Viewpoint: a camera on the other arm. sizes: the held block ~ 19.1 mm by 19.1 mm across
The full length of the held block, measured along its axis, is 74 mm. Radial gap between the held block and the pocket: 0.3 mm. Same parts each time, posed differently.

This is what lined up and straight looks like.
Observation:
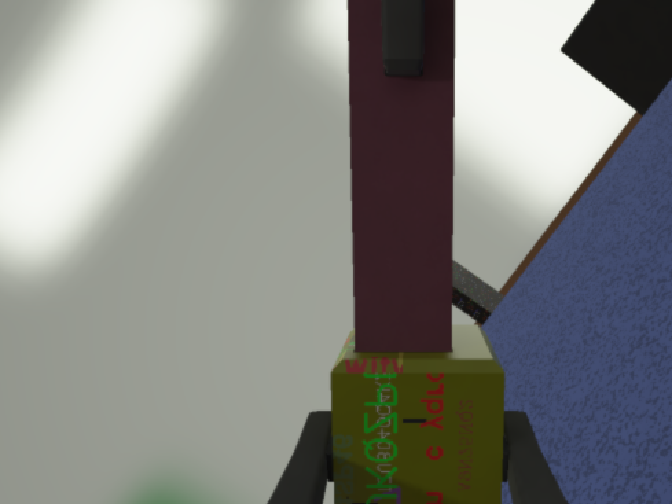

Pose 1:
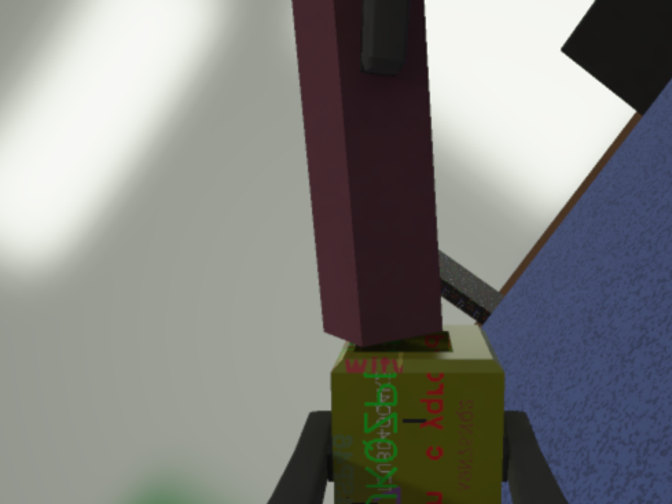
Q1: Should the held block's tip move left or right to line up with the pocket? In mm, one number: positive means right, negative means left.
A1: 4.8
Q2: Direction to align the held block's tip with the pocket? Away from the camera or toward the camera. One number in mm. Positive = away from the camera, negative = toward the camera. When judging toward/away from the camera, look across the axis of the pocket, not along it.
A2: -3.9
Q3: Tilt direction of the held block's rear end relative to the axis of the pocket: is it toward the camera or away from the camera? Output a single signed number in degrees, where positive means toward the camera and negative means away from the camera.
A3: 0.1
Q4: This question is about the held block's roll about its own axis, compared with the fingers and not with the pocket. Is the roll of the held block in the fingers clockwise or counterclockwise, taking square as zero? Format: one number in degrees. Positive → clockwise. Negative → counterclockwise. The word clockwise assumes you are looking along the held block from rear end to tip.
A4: -13.4
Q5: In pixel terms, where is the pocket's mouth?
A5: (404, 341)

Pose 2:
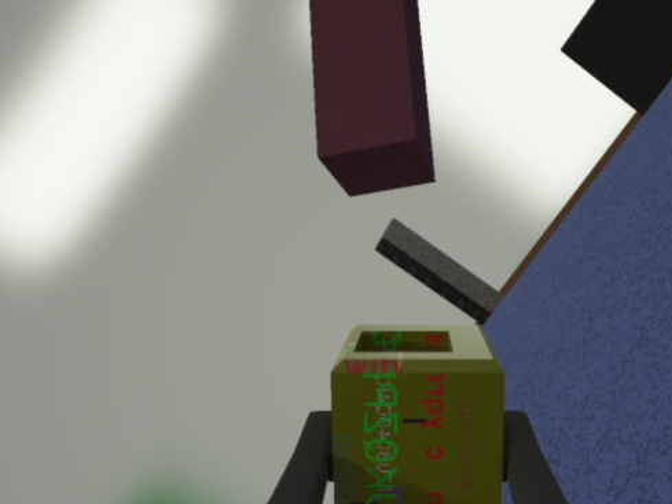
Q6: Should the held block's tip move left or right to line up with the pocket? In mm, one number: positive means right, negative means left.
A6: 4.7
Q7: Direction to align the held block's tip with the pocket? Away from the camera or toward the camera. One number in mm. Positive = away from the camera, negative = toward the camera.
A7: -0.4
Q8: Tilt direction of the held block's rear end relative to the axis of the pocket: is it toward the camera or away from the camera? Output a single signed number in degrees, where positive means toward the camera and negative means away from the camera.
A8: -24.5
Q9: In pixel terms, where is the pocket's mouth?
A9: (404, 341)

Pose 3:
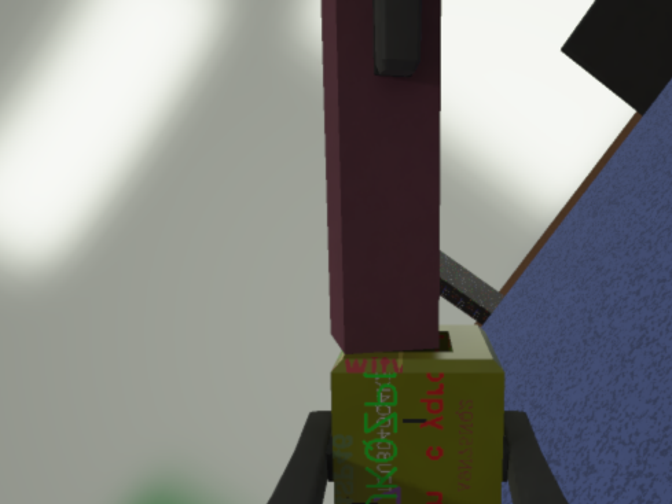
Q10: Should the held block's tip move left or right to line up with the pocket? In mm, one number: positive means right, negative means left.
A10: 4.7
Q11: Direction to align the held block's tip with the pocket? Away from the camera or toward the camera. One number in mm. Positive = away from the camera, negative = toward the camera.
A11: 0.1
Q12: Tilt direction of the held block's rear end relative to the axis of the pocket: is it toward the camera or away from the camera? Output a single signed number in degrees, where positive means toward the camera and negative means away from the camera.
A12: 0.0
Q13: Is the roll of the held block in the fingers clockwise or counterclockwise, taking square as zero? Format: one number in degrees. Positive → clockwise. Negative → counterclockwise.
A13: 0.0
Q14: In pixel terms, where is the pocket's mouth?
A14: (404, 341)

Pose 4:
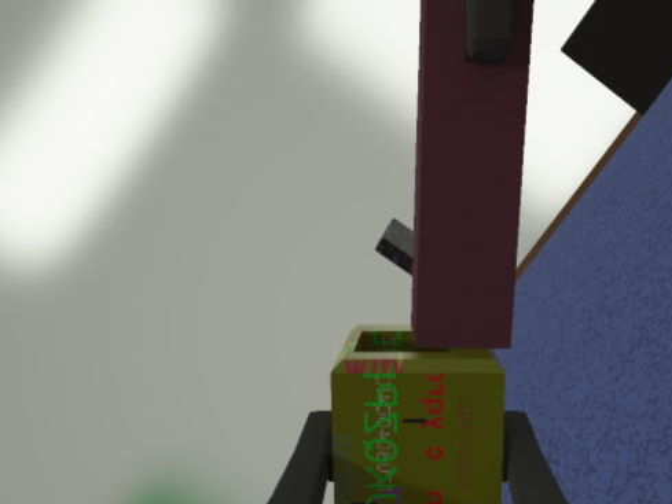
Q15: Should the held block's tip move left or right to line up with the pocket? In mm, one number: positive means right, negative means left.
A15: -11.3
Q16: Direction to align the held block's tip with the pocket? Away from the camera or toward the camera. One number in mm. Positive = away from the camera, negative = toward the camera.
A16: -1.6
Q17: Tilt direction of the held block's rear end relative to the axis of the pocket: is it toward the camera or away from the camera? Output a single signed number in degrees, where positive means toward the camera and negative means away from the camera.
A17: 1.7
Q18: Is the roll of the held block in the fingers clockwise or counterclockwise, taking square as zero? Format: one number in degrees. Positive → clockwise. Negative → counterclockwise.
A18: 2.3
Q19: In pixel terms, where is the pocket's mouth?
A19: (404, 341)

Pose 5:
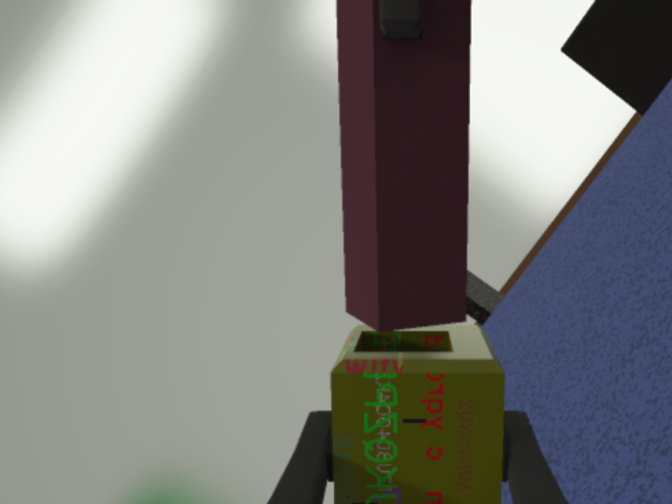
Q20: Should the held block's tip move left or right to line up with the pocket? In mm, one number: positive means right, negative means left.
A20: 0.0
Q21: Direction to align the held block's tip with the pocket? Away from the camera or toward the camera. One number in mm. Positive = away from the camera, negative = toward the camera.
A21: 0.0
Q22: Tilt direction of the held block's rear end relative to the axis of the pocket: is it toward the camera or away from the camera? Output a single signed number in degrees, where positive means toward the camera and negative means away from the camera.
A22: 2.5
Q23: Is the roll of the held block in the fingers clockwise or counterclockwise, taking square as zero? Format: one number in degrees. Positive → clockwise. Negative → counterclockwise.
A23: -25.4
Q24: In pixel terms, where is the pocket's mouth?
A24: (404, 341)

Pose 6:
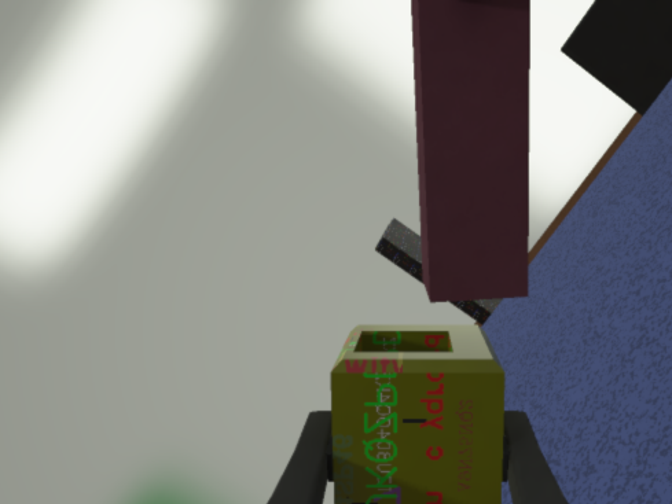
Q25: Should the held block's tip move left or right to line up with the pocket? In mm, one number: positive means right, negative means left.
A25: -14.1
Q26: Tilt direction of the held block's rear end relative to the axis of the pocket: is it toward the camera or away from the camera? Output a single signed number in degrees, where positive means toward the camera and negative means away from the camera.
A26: 5.5
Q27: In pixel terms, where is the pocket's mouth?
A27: (404, 341)

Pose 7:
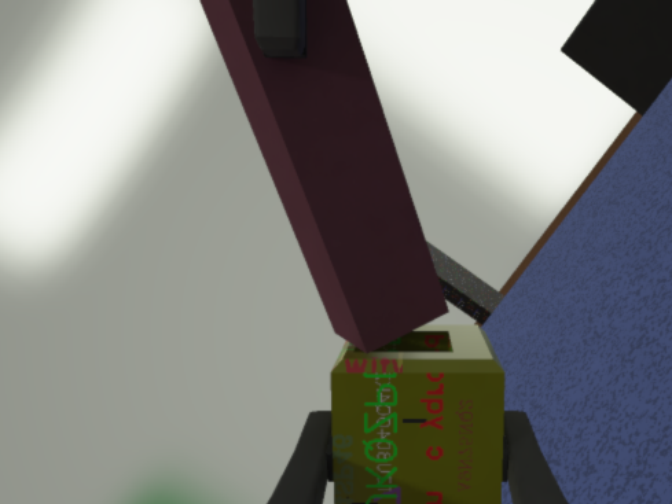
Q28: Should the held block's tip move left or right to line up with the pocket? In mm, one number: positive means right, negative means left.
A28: 3.0
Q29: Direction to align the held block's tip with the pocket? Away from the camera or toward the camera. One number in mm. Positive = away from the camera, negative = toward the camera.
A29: 0.1
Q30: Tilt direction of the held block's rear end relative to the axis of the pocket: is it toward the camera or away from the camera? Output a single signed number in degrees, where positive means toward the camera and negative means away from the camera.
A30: 9.6
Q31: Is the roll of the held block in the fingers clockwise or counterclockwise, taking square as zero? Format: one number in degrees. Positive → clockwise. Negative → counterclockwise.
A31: -24.1
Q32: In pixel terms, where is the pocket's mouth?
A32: (404, 341)
